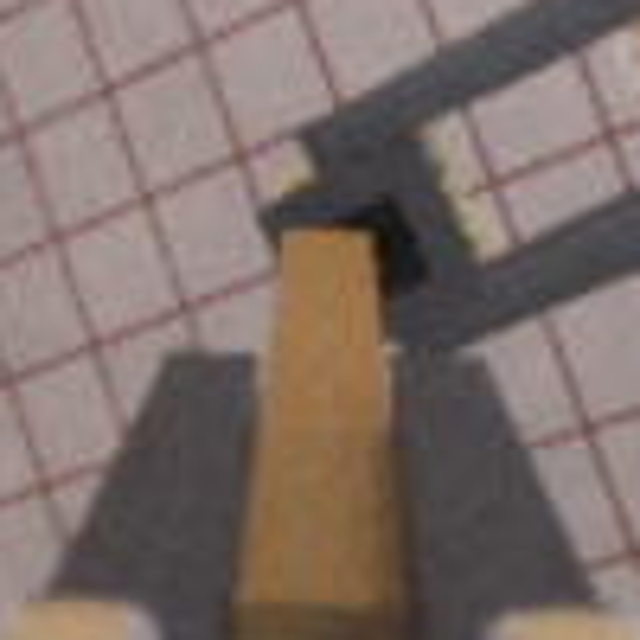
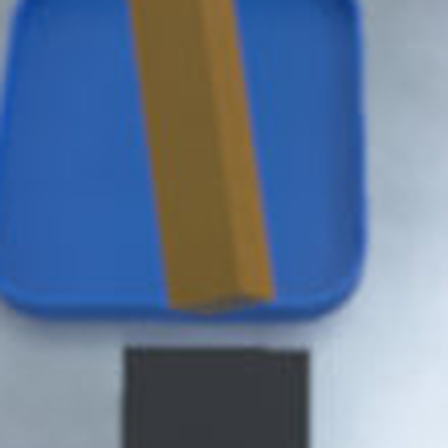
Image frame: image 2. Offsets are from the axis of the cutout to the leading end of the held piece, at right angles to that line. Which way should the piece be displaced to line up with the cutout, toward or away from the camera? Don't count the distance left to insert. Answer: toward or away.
toward
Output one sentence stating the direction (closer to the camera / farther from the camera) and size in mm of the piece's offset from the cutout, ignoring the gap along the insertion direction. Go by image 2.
The piece is 4.2 mm farther from the camera.
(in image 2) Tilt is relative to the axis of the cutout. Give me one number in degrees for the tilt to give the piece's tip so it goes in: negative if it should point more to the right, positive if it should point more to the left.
+8°
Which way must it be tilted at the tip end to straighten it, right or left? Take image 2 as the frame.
left
